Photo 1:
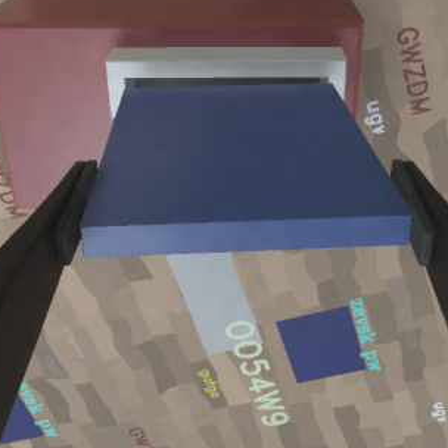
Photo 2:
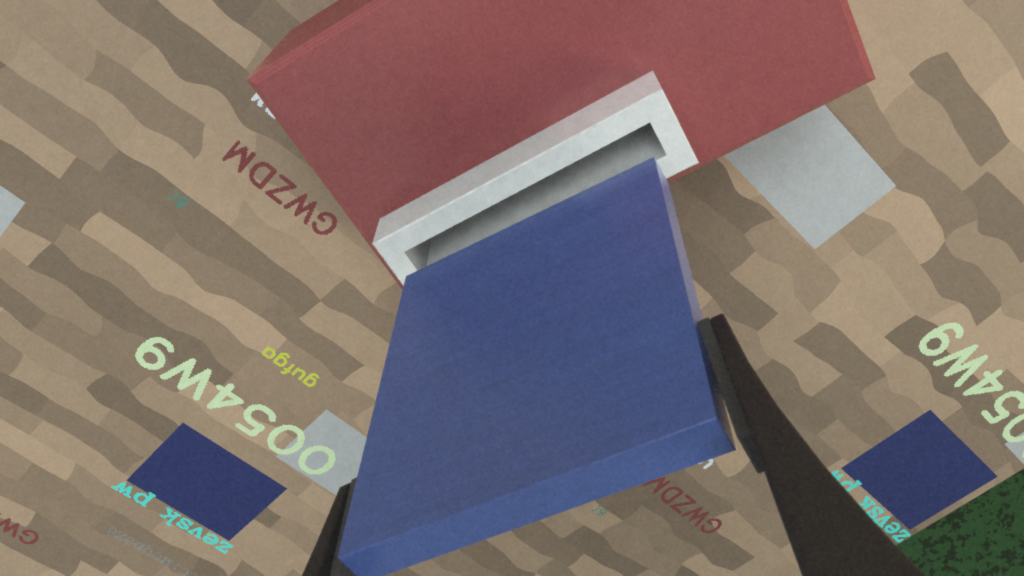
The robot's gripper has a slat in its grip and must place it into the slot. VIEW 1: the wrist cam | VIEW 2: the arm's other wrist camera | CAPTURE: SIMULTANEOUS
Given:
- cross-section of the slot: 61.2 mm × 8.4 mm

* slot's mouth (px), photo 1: (226, 90)
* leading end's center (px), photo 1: (229, 96)
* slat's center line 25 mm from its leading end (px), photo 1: (233, 129)
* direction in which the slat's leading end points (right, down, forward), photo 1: [-0.06, -0.42, 0.91]
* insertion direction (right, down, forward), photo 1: [0.01, -0.46, 0.89]
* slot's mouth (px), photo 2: (531, 204)
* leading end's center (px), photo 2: (531, 230)
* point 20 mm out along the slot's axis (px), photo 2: (533, 247)
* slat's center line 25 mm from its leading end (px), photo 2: (529, 298)
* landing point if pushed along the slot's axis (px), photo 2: (530, 213)
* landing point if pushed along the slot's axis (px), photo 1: (229, 85)
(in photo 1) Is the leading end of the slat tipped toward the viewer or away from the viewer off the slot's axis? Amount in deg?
3° away
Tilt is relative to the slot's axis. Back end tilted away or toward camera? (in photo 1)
toward
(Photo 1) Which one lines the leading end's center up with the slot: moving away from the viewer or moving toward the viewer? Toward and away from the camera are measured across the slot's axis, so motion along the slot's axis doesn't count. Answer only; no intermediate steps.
away
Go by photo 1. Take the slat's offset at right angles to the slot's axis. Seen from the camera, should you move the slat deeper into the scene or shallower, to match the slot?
Deeper
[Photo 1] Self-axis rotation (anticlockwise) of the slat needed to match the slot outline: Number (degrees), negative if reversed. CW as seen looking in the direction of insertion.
0
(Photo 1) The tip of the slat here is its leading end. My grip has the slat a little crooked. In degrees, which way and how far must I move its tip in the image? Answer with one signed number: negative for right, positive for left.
-4°
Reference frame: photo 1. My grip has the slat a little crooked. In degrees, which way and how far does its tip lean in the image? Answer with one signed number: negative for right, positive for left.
4°
